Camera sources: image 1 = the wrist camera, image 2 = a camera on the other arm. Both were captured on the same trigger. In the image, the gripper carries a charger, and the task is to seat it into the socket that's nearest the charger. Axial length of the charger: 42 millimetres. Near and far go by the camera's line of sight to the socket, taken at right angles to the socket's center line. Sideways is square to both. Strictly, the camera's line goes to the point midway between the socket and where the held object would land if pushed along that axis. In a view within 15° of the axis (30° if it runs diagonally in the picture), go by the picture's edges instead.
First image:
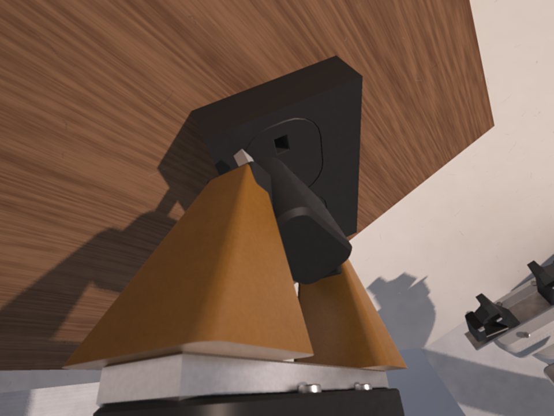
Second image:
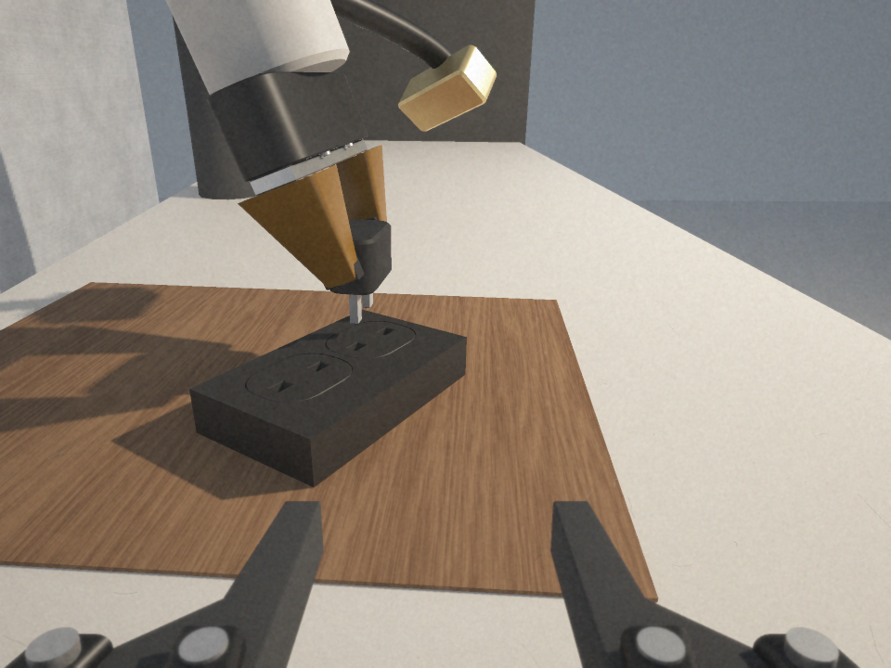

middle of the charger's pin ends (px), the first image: (259, 170)
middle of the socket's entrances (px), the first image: (285, 164)
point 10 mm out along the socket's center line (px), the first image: (295, 178)
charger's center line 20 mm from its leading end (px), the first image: (278, 205)
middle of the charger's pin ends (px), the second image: (362, 313)
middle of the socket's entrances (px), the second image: (371, 338)
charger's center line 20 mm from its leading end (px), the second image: (360, 275)
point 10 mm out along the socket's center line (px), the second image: (370, 318)
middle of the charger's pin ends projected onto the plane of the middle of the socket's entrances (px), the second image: (362, 326)
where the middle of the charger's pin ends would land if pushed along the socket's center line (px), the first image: (253, 160)
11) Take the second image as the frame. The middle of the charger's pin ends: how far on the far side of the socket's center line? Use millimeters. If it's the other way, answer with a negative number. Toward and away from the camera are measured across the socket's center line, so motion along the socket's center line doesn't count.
15.3
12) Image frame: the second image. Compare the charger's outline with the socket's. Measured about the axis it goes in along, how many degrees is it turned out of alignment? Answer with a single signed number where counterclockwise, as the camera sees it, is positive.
+23.9 degrees
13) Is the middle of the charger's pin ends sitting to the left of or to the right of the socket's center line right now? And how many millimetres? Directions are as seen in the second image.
4.1 mm left
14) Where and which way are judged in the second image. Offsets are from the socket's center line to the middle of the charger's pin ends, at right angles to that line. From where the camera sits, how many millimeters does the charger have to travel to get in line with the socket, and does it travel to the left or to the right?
4.1 mm, to the right
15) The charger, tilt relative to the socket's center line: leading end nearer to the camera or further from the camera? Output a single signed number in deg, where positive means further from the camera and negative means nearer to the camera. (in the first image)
0.0
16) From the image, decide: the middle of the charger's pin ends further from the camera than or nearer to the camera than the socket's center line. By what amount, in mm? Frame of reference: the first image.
11.8 mm nearer
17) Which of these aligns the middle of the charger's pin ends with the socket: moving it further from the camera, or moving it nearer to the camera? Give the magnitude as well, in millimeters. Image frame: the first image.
11.8 mm further
